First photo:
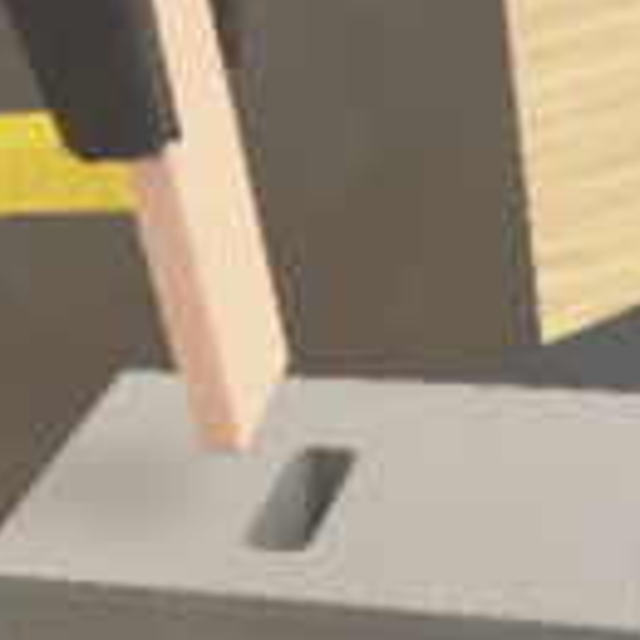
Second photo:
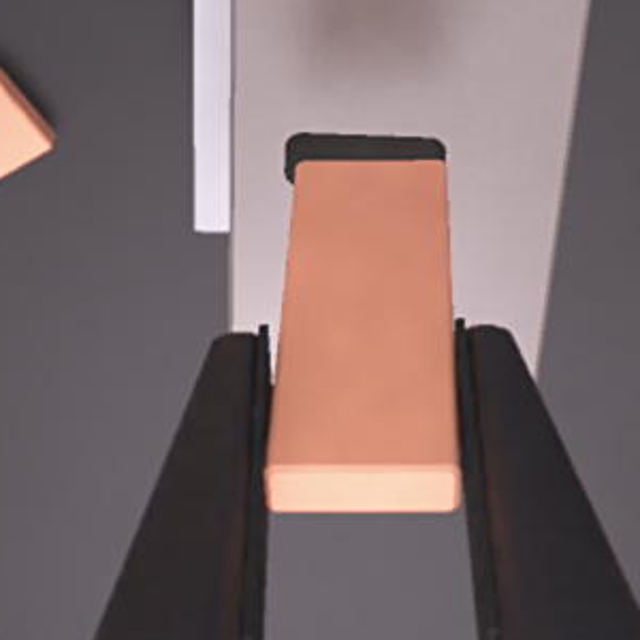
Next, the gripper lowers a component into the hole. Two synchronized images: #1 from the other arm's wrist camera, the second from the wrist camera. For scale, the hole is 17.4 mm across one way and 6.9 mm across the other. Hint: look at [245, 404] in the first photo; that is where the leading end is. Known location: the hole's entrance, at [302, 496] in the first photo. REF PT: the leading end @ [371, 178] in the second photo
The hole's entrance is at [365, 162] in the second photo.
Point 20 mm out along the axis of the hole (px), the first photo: [266, 314]
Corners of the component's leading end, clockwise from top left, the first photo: [247, 363], [284, 362], [242, 449], [202, 449]
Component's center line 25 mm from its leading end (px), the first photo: [186, 166]
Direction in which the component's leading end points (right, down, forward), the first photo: [0.17, 0.75, 0.64]
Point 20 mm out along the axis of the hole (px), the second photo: [368, 267]
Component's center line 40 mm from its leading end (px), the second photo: [364, 427]
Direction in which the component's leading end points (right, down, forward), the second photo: [0.01, -0.57, 0.82]
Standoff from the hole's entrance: 10.1 mm
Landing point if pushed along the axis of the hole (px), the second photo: [369, 129]
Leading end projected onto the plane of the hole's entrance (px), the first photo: [263, 492]
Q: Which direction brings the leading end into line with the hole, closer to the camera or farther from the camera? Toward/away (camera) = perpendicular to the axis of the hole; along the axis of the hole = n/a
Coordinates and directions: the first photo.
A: Closer
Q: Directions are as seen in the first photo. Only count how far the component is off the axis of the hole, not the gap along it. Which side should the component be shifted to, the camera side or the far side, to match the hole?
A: The camera side, 2.1 mm.
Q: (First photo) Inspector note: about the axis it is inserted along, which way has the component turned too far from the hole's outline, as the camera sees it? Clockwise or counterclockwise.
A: counterclockwise
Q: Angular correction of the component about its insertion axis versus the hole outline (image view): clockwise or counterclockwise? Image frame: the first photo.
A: clockwise
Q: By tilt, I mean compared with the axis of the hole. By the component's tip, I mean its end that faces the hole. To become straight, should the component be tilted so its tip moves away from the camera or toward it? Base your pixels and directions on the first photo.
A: It should be tilted so its tip moves toward the camera.
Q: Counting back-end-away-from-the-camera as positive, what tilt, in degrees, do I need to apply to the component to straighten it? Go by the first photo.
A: 2 degrees
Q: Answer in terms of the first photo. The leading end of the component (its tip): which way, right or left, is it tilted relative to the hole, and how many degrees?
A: Right, 2°
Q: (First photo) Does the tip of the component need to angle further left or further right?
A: Further left
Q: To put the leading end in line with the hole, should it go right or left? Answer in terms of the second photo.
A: Left
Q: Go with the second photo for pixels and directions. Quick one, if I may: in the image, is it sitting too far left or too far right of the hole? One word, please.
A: right
